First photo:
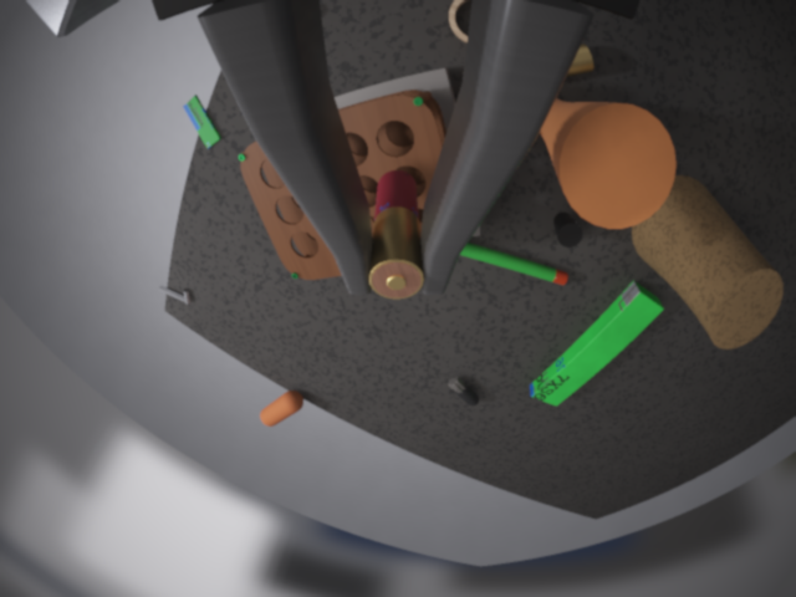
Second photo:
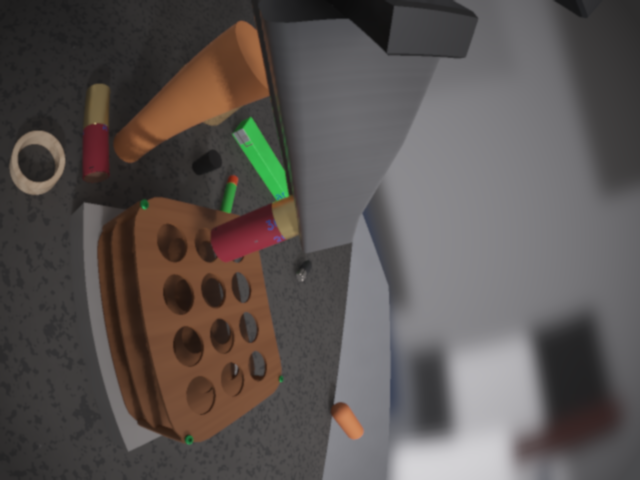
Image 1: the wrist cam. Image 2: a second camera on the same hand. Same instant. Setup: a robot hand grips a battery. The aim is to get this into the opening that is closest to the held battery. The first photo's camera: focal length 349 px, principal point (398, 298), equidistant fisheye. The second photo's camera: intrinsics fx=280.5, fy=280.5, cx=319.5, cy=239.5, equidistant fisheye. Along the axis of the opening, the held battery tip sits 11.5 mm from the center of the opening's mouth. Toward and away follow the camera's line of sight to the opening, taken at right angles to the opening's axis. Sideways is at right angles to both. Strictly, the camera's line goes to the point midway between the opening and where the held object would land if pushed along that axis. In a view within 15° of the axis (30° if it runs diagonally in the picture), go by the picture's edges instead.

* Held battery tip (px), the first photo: (396, 186)
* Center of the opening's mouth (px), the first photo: (407, 183)
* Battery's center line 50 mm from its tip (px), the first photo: (396, 252)
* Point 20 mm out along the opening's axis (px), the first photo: (400, 197)
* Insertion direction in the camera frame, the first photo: [0.18, -0.61, 0.77]
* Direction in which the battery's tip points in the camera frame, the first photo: [0.00, -0.73, 0.68]
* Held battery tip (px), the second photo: (220, 245)
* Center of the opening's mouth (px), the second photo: (207, 245)
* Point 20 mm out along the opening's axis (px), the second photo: (236, 235)
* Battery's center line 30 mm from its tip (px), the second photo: (274, 223)
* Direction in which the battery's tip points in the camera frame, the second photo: [-0.93, 0.34, 0.13]
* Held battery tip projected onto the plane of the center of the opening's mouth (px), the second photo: (204, 250)
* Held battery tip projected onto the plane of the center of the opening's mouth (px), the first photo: (401, 179)
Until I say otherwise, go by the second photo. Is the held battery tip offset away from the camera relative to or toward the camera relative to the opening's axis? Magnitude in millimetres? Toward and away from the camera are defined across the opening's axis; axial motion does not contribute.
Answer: Toward, 3 mm
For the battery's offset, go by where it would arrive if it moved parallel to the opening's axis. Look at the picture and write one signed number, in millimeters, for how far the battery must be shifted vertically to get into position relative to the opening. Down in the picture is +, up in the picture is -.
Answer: -2 mm
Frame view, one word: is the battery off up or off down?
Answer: down
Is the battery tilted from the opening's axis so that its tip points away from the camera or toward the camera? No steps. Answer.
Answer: Toward
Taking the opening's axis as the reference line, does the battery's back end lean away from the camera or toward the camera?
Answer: Away
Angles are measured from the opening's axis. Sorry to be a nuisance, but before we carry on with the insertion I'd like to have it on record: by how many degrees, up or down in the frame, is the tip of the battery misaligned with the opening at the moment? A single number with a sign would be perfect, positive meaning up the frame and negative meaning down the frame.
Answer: -4.5°
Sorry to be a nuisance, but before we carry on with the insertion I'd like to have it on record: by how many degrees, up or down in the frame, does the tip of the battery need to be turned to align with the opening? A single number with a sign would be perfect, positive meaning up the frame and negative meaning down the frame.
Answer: +4.5°
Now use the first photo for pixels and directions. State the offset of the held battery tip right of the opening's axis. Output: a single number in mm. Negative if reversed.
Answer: -4
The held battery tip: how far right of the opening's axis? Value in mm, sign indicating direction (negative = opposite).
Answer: -4
